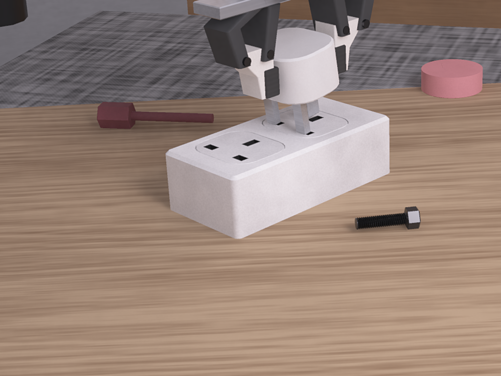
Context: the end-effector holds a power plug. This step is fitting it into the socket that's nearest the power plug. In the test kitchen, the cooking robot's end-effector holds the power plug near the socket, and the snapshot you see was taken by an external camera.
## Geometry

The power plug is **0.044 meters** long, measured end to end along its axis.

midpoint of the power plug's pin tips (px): x=301, y=120
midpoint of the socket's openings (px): x=304, y=122
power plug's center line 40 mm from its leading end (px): x=290, y=49
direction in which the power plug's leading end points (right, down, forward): [0.16, 0.86, 0.48]
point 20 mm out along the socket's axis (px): x=303, y=86
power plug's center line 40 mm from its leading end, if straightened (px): x=298, y=46
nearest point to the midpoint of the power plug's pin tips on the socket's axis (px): x=304, y=119
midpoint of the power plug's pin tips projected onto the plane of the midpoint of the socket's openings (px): x=301, y=123
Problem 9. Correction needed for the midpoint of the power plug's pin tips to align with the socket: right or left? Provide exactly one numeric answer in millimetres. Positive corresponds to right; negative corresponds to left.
1.6
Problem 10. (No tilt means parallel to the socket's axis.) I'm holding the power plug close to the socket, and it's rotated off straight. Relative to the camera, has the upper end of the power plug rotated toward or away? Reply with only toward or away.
toward
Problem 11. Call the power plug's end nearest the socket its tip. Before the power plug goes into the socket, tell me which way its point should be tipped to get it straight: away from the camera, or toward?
Toward
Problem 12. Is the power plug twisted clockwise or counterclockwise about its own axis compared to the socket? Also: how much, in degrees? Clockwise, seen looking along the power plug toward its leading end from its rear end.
0°
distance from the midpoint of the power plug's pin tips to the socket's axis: 1.9 mm
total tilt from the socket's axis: 8°
